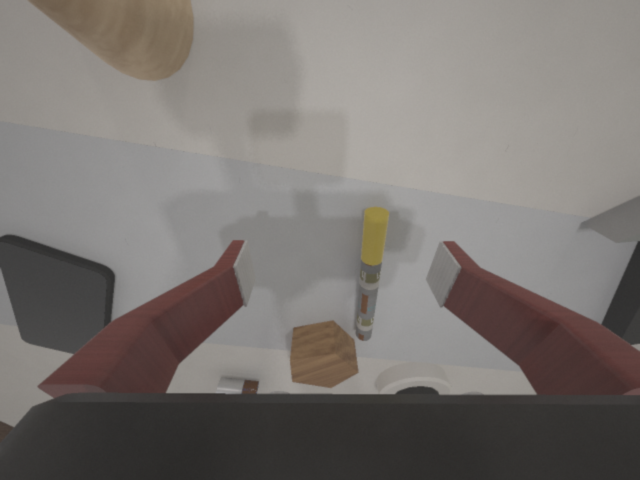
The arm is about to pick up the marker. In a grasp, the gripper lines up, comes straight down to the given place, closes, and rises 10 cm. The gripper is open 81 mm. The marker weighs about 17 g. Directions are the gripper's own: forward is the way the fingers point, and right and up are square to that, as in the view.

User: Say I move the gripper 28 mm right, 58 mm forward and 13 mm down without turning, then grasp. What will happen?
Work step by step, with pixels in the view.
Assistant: Open fingertips: (317, 220) and (435, 220)
Their height above the table: 8 mm
Way in: clear.
The fingers overlap it by 9 mm from their tips.
Width at the pads: 16 mm
Once gripped, the pads press on it head-on.
Weight: about 17 g
Center of mass: (368, 285), 62 mm horizontally from the middle of where it's gripped
The pads can hold that.
Answer: It's held firmly, and lifts cleanly.
